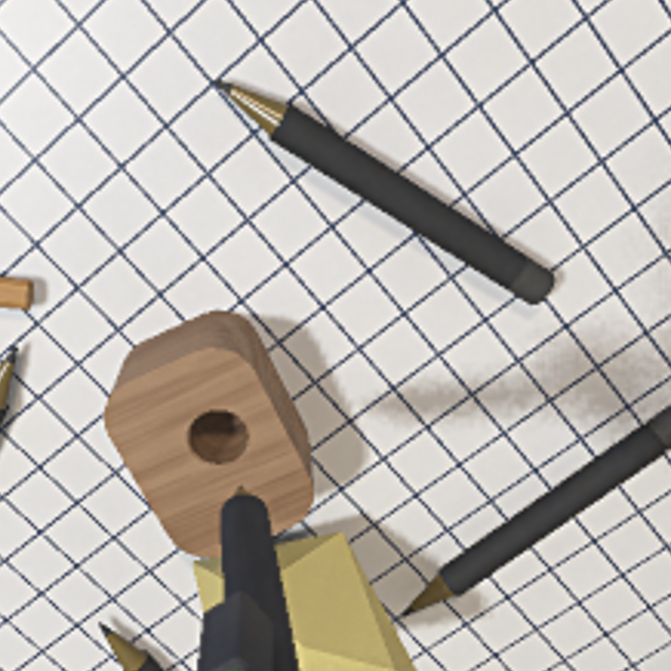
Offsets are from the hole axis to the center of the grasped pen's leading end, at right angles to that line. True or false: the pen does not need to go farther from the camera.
False

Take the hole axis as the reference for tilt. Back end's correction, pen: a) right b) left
b

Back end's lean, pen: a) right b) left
a

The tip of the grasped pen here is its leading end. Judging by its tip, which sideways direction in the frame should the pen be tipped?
Right

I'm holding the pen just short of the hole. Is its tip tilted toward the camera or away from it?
Away from the camera.

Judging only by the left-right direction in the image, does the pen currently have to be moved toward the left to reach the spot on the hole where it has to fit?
Yes

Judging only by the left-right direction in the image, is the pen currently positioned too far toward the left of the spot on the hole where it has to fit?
No

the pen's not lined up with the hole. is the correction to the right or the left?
to the left
